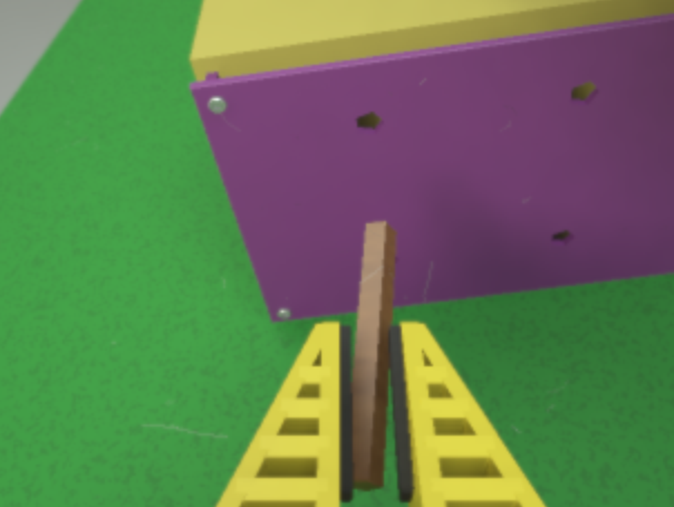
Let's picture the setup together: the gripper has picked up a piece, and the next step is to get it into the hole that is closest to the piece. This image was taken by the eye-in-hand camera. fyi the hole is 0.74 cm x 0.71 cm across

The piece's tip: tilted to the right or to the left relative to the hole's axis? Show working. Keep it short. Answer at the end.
Tip at x=379, y=229
30 mm back along its center line: x=369, y=368
If it were straight, that would be at x=396, y=355
The difference has a component of 29.1 px to the left
At about 5.73 px/mm, that's 29.1 / 5.73 = 5.1 mm
Its rear end leans asin(5.1 / 30) = 10° that way, so its tip points to the right
Final answer: right
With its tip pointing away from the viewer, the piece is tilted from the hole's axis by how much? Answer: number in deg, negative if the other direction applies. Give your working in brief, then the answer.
If it were straight, the piece would be seen about 47° from end-on
It's seen about 55° from end-on
Its rear end leans 55 - 47 = 8° away from the viewer, so its tip points toward the viewer
Final answer: -8
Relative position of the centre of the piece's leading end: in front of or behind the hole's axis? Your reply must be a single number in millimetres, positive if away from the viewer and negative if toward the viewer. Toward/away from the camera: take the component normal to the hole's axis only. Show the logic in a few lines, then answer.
Tip at x=379, y=229, hole at x=369, y=123
Gap along the axis ≈ 39.4 mm
Pushed straight in, it lands at x=364, y=116
Its miss has a component of 8.1 px toward the viewer
Scale that way ≈ 3.17 px/mm
Offset = 8.1 / 3.17 = 2.6 mm
Final answer: -2.6
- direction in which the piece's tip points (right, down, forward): [0.10, -0.78, 0.62]
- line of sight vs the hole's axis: 37°
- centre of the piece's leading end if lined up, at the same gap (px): x=385, y=237
